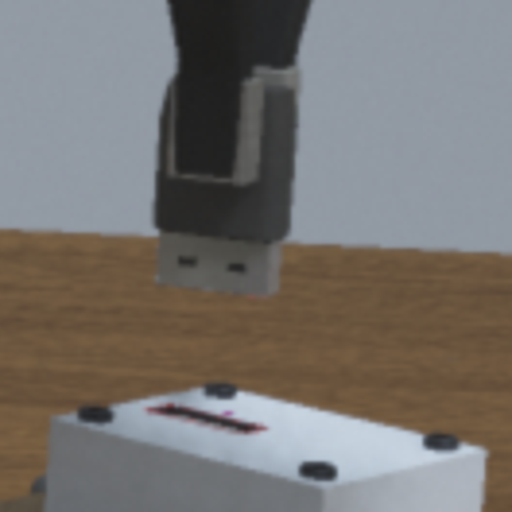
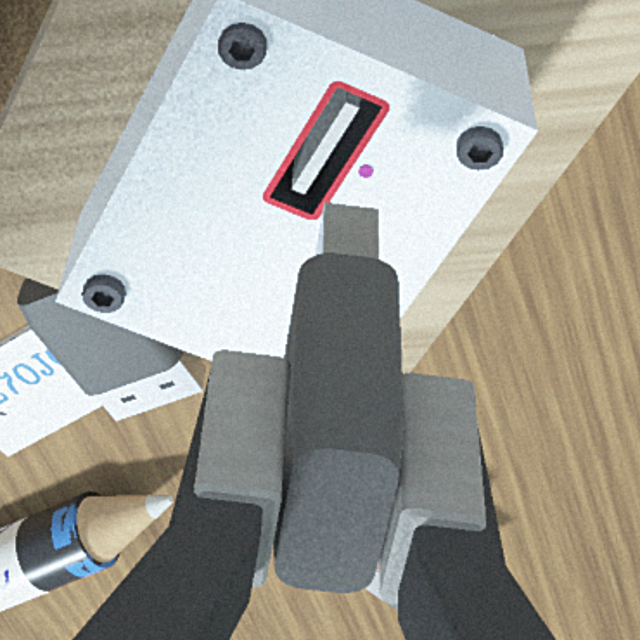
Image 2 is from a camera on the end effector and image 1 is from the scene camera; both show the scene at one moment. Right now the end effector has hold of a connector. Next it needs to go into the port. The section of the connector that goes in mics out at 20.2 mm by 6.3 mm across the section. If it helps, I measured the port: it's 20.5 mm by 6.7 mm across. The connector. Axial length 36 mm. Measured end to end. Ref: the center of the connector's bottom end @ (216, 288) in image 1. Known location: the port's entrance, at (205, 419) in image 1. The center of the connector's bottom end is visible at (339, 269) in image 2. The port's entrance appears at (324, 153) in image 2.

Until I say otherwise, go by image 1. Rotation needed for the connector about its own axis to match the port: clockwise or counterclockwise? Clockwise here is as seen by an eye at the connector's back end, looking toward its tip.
clockwise
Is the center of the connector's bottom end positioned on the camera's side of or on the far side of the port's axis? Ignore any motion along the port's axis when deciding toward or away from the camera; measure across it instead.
far side
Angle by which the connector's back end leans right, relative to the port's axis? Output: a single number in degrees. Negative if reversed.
0
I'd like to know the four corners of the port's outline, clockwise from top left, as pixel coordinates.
(147, 410), (172, 405), (264, 428), (240, 433)
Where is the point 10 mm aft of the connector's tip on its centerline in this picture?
(220, 231)
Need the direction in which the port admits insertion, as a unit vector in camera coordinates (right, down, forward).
[-0.04, 0.98, 0.19]
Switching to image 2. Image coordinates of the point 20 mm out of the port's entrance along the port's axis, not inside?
(319, 255)
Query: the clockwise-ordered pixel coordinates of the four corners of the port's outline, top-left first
(337, 86), (383, 106), (312, 215), (268, 197)
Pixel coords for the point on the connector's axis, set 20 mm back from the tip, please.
(336, 399)
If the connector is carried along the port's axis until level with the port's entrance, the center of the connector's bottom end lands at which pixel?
(342, 152)
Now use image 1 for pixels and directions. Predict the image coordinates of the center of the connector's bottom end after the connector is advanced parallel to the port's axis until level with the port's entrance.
(208, 416)
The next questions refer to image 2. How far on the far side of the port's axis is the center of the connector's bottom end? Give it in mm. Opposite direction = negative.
-0.2
